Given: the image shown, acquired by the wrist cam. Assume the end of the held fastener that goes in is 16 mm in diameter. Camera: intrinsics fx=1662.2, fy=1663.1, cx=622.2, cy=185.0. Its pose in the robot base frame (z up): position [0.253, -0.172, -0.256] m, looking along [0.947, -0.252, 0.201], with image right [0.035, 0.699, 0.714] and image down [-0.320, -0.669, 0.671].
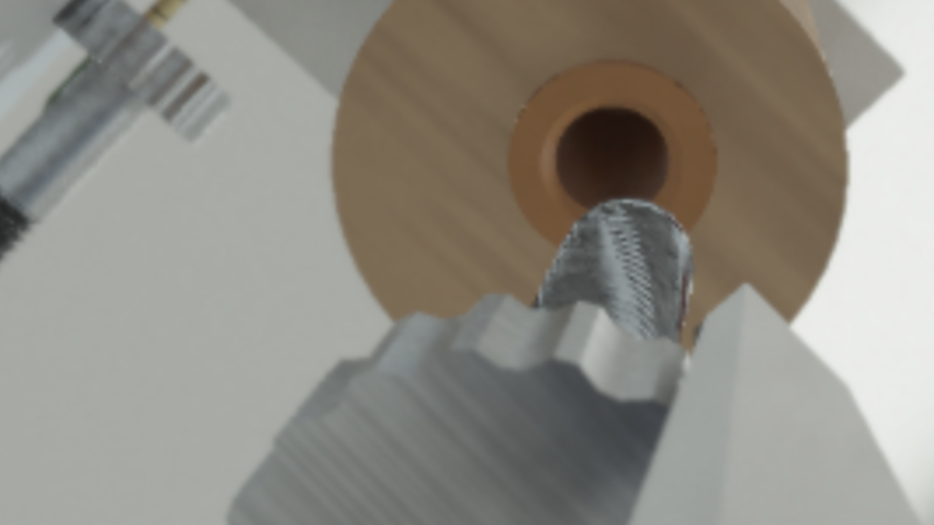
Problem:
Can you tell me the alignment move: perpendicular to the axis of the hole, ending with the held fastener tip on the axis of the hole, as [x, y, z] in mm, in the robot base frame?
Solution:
[0.0, -5.7, -0.1]
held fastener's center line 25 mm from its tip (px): (606, 325)
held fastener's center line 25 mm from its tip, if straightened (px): (621, 348)

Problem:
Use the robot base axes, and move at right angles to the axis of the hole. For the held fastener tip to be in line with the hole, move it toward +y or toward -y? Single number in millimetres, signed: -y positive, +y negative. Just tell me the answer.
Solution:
5.7

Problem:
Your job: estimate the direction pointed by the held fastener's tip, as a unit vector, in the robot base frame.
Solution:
[0.99, -0.03, 0.12]
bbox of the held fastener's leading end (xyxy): [568, 202, 689, 319]
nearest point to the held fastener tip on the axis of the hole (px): (595, 292)
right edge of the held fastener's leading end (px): (689, 269)
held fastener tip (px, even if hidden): (628, 261)

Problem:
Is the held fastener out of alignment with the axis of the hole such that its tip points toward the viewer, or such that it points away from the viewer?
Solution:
away

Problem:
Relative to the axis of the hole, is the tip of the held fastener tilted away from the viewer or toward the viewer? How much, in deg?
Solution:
6° away

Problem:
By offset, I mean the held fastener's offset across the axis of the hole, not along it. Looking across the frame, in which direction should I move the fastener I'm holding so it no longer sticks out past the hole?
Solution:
To the left.

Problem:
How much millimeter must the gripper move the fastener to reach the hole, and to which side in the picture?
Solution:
3.6 mm to the left
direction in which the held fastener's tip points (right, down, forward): [0.10, -0.22, 0.97]
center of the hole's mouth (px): (611, 165)

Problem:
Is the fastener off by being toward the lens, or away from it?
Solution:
Toward the lens, 4.4 mm.
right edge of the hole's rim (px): (669, 171)
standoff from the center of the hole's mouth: 48.9 mm

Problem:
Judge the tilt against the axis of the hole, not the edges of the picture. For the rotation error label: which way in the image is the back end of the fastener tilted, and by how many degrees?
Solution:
Left, 4°

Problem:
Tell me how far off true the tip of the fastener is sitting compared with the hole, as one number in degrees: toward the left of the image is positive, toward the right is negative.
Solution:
-4°
